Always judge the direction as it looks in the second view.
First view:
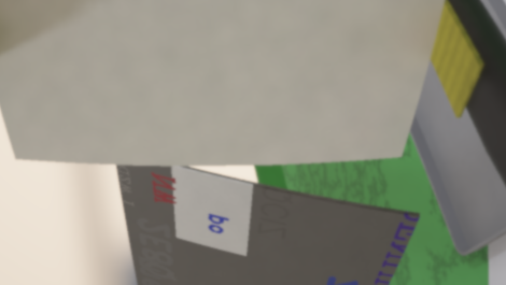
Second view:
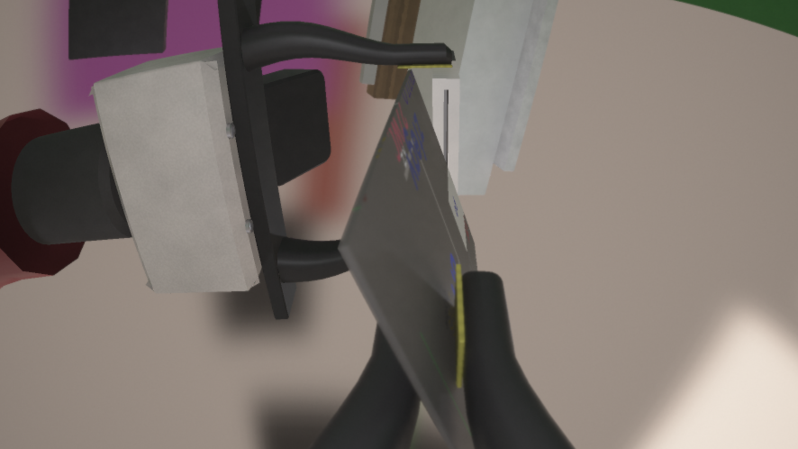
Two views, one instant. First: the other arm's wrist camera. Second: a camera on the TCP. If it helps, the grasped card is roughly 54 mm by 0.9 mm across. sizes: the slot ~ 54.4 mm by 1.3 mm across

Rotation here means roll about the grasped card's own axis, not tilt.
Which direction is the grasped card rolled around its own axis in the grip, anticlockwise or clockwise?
Anticlockwise
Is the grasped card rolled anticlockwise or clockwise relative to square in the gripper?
Anticlockwise
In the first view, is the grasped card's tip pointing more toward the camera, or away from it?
Toward
